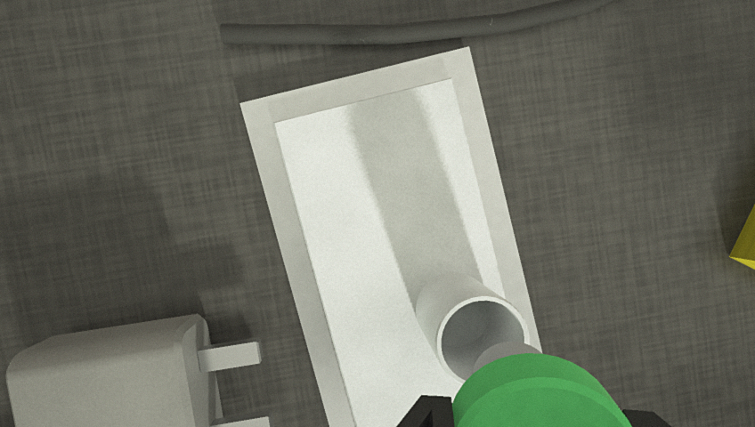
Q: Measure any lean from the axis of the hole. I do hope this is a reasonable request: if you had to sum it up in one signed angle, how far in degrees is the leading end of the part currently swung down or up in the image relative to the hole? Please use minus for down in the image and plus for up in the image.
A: +4.9°
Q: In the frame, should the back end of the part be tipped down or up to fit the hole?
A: up
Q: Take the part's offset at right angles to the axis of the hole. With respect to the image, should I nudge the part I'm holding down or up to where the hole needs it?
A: up
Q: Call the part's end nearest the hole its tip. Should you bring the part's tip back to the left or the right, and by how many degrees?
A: The left, 10.7°
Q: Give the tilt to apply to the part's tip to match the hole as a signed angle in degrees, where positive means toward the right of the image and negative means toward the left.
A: -10.7°
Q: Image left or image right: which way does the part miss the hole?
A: Image right
